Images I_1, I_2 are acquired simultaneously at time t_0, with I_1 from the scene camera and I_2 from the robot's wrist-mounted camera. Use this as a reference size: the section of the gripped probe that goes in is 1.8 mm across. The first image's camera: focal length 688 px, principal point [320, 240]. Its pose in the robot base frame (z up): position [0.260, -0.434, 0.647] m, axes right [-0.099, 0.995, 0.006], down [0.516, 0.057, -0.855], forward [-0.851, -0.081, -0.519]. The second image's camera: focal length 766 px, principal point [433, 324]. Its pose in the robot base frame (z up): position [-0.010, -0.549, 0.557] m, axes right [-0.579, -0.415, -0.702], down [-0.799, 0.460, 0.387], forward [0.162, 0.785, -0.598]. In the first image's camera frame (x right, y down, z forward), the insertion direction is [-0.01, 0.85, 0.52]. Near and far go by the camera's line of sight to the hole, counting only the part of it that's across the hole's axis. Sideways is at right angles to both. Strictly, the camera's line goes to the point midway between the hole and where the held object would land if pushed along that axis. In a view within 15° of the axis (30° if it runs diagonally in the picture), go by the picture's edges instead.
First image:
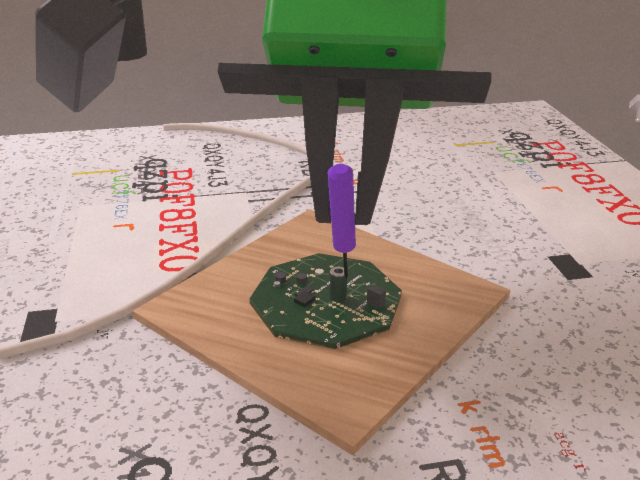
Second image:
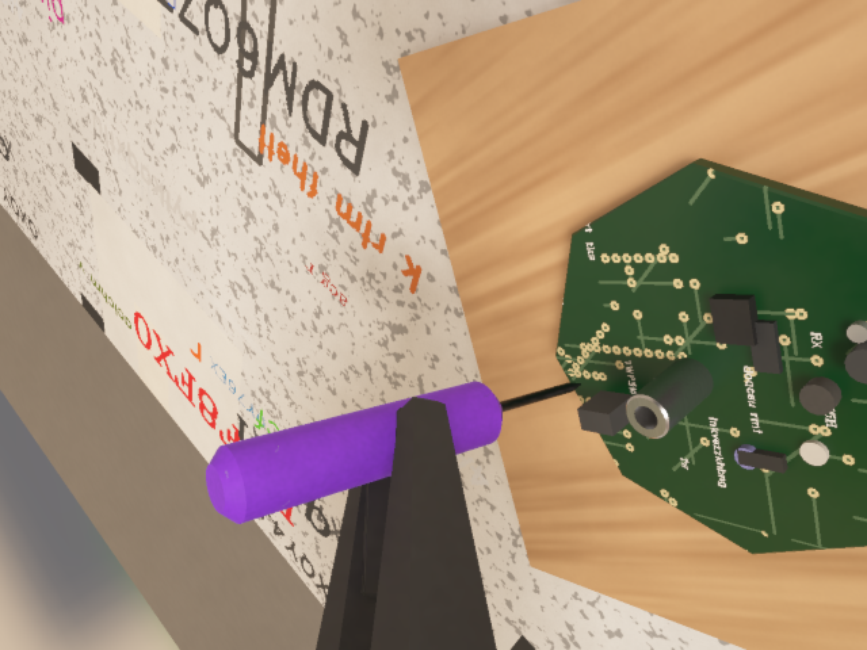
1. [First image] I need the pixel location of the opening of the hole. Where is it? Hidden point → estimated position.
[338, 271]
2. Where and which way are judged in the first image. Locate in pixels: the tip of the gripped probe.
[346, 278]
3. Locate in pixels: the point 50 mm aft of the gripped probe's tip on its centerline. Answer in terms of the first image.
[342, 201]
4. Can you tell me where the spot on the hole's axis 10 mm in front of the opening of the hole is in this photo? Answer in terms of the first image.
[339, 253]
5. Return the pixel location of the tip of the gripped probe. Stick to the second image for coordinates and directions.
[580, 384]
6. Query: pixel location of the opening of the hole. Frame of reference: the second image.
[645, 417]
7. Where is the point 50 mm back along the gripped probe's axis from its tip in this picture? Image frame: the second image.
[336, 454]
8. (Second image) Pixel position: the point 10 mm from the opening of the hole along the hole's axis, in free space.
[613, 445]
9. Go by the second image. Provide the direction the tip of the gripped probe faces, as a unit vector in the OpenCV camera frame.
[0.80, -0.15, 0.57]
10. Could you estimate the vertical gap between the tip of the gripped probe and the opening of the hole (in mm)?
3 mm
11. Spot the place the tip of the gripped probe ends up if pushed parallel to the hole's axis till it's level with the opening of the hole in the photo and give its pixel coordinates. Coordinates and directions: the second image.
[591, 376]
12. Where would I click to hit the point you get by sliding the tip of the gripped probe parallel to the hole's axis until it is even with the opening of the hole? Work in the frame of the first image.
[346, 284]
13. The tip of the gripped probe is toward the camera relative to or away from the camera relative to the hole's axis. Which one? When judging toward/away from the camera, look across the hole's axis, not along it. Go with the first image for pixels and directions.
Toward
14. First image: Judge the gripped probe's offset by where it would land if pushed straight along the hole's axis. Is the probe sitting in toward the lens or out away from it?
in
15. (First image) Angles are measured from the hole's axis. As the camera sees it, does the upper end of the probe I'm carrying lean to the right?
No
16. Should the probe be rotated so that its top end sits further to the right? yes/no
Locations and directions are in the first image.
yes
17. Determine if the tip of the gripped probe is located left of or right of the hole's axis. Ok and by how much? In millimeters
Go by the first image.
Right, 4 mm
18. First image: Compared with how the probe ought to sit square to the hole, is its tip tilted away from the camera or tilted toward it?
Away from the camera
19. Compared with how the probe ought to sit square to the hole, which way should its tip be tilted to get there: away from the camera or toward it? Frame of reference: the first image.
Toward it
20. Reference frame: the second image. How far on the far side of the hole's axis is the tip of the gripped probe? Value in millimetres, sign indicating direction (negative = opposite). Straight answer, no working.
4
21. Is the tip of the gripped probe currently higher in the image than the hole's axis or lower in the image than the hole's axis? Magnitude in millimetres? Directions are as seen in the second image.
Higher, 12 mm
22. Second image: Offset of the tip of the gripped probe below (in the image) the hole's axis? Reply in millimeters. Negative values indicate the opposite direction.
-12
